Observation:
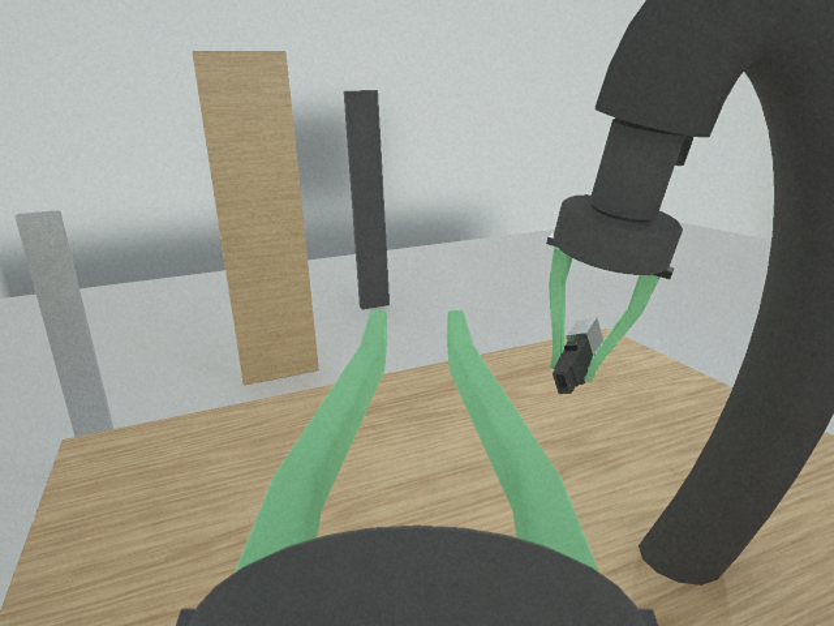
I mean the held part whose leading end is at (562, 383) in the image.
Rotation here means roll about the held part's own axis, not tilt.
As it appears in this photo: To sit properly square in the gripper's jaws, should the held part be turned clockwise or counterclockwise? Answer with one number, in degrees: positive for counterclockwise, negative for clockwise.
-30
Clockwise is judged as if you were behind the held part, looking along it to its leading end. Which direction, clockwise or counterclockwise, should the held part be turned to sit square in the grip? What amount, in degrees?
counterclockwise, 30 deg
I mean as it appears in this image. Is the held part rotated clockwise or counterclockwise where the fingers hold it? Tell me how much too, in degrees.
counterclockwise, 30 deg
